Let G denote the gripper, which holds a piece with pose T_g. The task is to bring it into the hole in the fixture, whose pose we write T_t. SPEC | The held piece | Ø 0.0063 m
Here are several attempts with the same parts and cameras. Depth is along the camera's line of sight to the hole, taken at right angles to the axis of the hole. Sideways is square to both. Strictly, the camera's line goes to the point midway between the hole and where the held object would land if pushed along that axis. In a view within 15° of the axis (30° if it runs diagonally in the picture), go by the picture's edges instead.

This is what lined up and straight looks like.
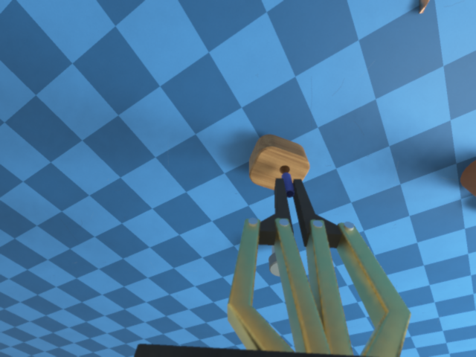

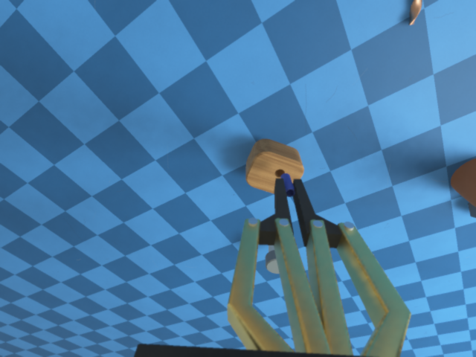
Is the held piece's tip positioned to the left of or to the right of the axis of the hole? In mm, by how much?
right, 3 mm

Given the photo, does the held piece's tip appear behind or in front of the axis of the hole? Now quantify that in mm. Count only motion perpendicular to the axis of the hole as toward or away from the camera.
in front, 5 mm

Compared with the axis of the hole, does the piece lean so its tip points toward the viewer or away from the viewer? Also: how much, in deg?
away, 5.2 degrees
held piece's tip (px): (285,177)
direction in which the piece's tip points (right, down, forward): [0.02, -0.50, 0.86]

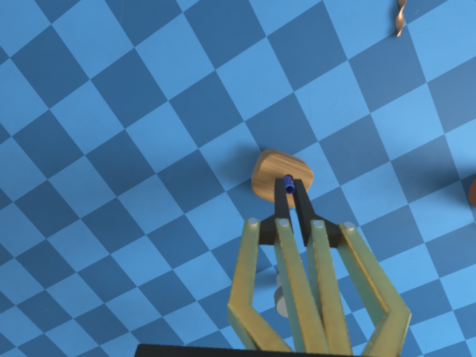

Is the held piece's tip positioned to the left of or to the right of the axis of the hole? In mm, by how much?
left, 1 mm

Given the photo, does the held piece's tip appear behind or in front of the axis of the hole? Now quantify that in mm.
in front, 1 mm

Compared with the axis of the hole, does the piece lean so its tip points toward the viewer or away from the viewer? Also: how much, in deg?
away, 1.6 degrees
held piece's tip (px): (286,179)
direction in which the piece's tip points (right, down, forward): [0.09, -0.29, 0.95]

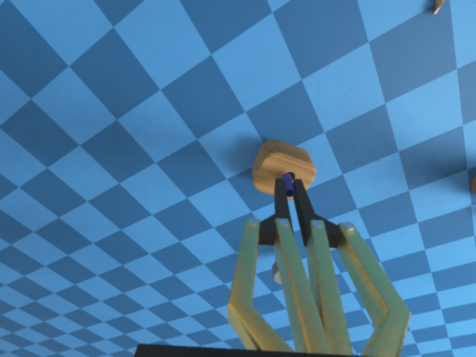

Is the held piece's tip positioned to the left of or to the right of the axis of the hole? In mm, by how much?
left, 2 mm

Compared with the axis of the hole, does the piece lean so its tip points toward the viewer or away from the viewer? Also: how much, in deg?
away, 3.6 degrees
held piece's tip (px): (286,177)
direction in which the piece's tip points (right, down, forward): [0.07, -0.52, 0.85]

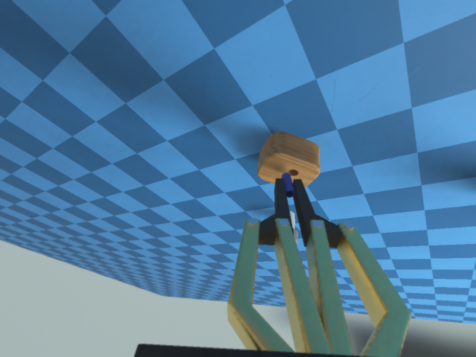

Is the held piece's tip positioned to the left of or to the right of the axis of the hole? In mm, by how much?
left, 5 mm

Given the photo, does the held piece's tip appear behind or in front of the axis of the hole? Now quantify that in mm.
in front, 1 mm

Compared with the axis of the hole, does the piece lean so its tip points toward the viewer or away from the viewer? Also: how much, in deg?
away, 19.7 degrees
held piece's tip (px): (286,176)
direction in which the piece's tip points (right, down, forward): [0.04, -0.57, 0.82]

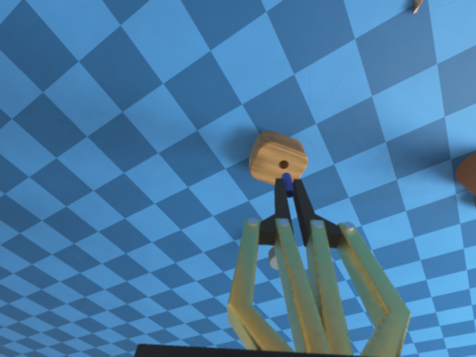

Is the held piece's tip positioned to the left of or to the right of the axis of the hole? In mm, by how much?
0 mm

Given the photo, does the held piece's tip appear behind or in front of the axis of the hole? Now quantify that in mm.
0 mm

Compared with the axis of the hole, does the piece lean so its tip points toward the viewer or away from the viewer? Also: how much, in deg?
0.0 degrees
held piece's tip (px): (286,176)
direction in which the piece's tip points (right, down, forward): [0.05, -0.57, 0.82]

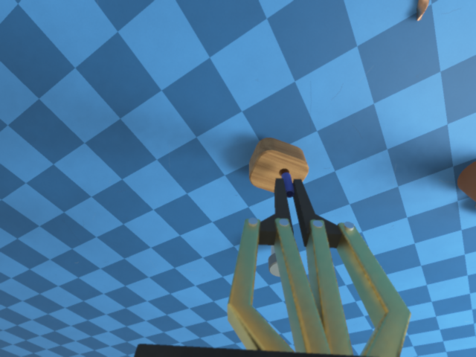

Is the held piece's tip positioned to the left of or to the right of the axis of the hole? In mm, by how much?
right, 1 mm

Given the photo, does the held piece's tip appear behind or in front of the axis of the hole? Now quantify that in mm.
in front, 3 mm

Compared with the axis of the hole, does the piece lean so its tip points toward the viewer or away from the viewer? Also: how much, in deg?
0.0 degrees
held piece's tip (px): (286,176)
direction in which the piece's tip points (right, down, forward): [0.04, -0.57, 0.82]

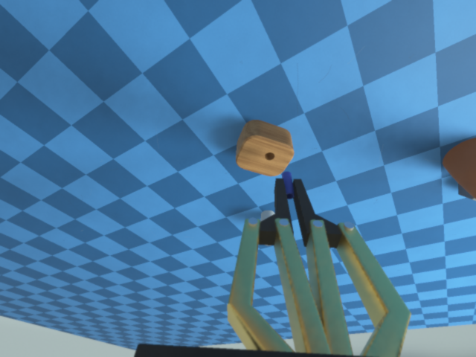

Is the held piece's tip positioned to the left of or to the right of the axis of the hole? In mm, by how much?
right, 10 mm

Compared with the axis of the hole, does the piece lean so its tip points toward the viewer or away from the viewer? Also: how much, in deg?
away, 0.1 degrees
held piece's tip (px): (286,174)
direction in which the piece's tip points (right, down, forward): [0.05, -0.71, 0.70]
